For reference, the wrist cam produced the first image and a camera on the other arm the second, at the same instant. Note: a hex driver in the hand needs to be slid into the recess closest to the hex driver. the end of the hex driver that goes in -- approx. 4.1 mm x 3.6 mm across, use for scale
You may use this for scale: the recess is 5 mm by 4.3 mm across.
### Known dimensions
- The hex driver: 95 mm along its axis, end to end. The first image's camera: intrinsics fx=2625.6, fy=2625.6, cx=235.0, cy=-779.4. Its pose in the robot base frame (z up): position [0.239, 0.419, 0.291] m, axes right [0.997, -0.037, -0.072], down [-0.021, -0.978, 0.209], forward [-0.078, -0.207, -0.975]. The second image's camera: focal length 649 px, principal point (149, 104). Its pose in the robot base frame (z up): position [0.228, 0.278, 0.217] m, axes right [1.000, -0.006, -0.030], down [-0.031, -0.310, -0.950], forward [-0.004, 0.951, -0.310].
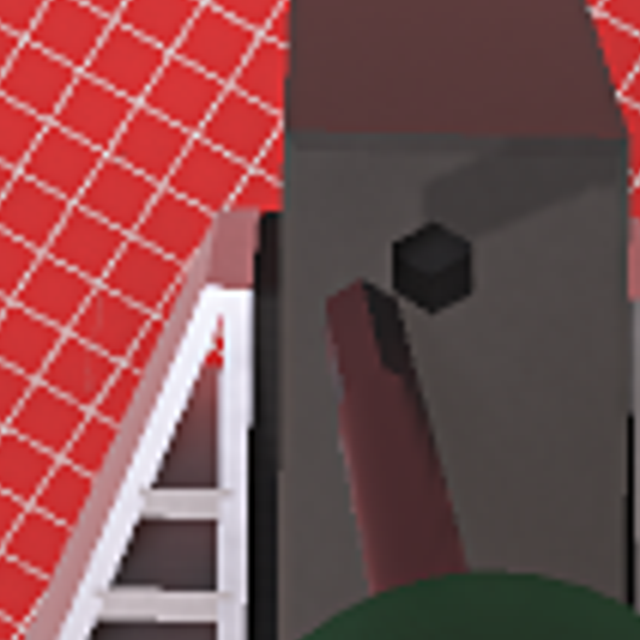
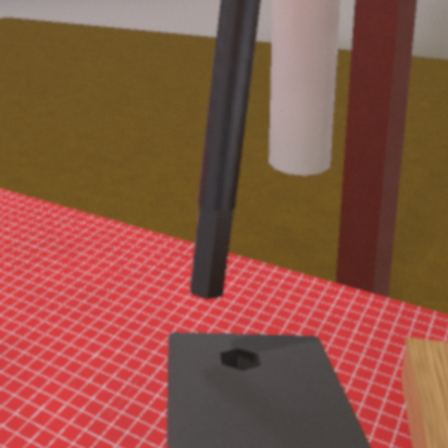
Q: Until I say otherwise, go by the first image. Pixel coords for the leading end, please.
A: (360, 317)

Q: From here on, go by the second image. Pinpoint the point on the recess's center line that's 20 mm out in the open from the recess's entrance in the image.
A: (245, 180)

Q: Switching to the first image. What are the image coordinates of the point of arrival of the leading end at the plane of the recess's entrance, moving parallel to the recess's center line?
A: (358, 256)

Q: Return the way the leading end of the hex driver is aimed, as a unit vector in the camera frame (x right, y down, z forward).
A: [-0.05, -0.03, 1.00]

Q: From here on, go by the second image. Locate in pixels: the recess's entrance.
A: (240, 359)

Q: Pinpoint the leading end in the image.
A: (205, 292)

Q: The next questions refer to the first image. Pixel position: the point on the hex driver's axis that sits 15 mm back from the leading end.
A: (395, 472)

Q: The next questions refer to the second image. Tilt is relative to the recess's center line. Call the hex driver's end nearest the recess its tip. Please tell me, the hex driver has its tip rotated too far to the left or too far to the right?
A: Too far to the left.

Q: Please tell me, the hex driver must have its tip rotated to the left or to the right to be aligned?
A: To the right.

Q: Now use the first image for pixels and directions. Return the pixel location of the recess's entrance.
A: (433, 268)

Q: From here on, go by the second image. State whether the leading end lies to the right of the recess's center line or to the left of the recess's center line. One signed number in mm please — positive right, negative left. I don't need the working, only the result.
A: -4

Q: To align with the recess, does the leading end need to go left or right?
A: right

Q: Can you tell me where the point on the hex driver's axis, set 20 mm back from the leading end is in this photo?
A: (227, 112)

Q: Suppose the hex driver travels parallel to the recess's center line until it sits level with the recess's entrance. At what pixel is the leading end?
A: (204, 355)

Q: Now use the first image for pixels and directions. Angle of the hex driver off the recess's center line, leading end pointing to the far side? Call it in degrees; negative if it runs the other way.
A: -1
